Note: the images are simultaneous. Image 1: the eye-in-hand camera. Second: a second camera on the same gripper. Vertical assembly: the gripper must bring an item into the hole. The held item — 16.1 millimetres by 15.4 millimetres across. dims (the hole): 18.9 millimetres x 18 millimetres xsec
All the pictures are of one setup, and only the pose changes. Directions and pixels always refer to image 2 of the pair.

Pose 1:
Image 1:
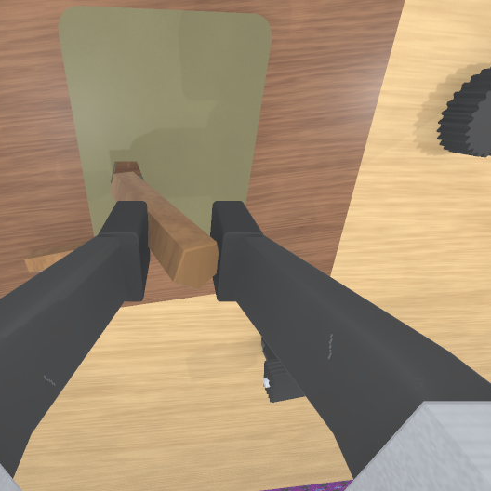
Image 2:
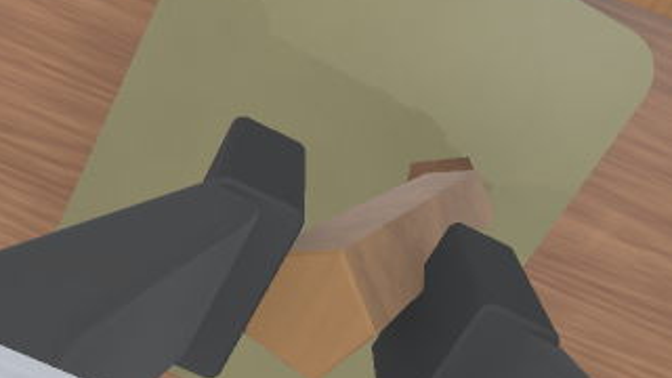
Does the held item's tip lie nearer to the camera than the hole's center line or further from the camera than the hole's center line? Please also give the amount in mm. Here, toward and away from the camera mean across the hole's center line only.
Nearer, 1.1 mm

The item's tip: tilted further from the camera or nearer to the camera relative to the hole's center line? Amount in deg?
Further, 14 degrees
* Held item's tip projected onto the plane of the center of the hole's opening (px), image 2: (450, 189)
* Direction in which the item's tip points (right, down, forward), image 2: [0.38, -0.17, 0.91]

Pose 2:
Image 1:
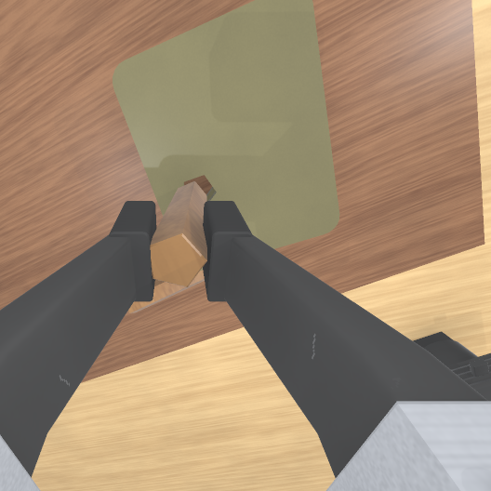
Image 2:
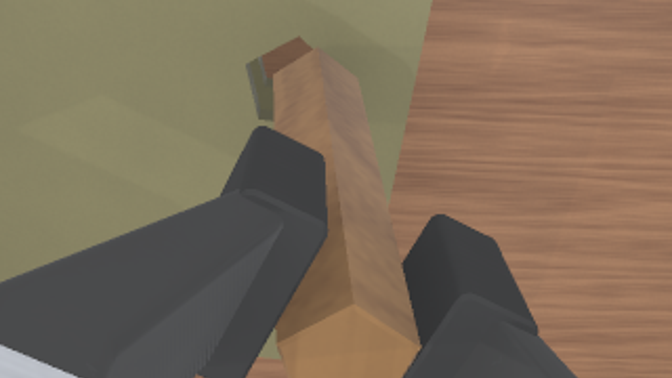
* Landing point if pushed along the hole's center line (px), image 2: (314, 86)
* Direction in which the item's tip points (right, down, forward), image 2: [-0.03, -0.54, 0.84]
